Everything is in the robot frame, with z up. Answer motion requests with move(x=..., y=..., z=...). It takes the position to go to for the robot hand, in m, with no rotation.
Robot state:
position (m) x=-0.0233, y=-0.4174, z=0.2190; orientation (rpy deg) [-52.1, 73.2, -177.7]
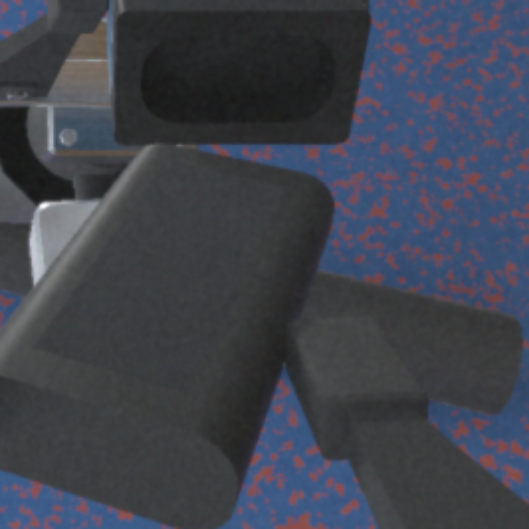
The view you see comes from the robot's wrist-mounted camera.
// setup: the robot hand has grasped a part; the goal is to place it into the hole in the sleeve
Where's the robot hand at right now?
x=-0.0233, y=-0.4174, z=0.2190
